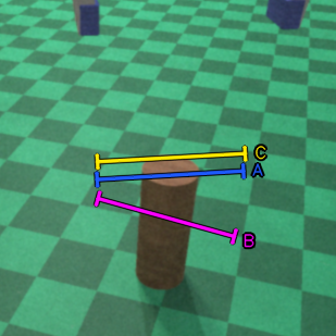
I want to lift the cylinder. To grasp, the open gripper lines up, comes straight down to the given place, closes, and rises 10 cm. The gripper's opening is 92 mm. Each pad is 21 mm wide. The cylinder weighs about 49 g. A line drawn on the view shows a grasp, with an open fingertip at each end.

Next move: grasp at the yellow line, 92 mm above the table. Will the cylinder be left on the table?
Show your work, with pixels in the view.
Open fingertips: [97, 161] and [245, 153]
Way in: clear.
Between the pads: nothing. They close 5 mm short of it.
Answer: Yes
